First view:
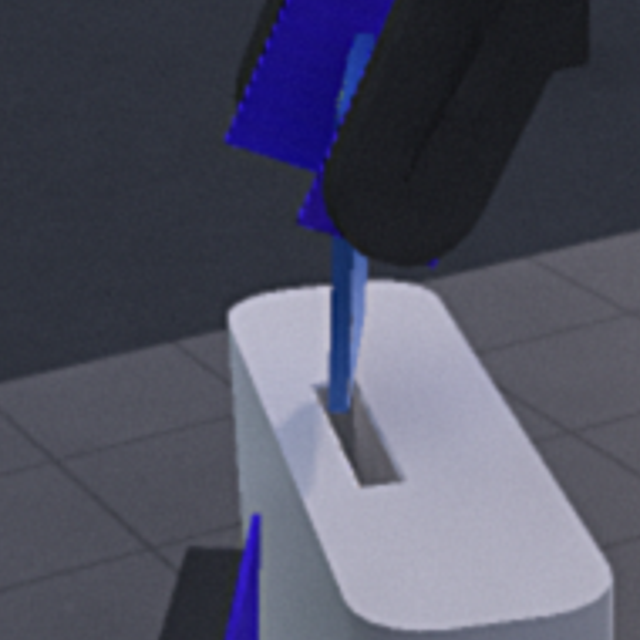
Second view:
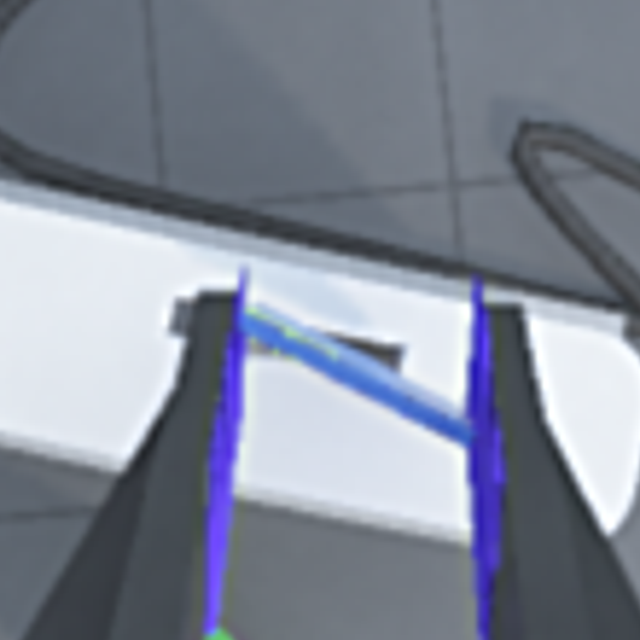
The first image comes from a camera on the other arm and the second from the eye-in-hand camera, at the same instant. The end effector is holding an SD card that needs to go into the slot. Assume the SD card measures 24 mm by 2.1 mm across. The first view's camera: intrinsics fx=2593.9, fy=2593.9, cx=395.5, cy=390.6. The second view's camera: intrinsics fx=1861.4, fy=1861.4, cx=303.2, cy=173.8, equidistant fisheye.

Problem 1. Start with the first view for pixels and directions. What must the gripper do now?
Swing the SD card's tail end 4° to the left and 4° away from the viewer, pivoting on its leading end. Turn it 15° anticlockwise, as seen from its tail end. Shift the SD card 7.2 mm toward the viewer. Then guide it straight in.
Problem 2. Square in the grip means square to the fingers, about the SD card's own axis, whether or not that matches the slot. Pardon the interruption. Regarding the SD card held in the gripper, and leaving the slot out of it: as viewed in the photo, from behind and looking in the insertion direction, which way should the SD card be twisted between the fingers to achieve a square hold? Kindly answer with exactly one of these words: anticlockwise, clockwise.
anticlockwise
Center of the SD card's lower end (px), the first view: [347, 361]
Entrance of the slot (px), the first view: [356, 431]
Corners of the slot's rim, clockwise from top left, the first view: [313, 385], [352, 380], [403, 480], [360, 486]
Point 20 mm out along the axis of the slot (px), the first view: [347, 248]
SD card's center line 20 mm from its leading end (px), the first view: [352, 184]
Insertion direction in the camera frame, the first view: [0.04, 0.92, 0.40]
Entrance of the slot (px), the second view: [285, 340]
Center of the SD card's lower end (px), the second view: [352, 360]
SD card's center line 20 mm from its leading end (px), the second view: [354, 372]
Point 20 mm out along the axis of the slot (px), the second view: [297, 340]
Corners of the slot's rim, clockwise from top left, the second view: [173, 296], [405, 346], [397, 383], [165, 333]
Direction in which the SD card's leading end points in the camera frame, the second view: [0.02, 0.04, 1.00]
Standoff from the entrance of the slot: 4.8 mm
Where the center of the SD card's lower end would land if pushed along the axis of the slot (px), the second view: [348, 359]
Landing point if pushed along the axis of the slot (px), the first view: [349, 403]
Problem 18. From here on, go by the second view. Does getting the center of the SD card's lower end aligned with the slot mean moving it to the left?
Yes
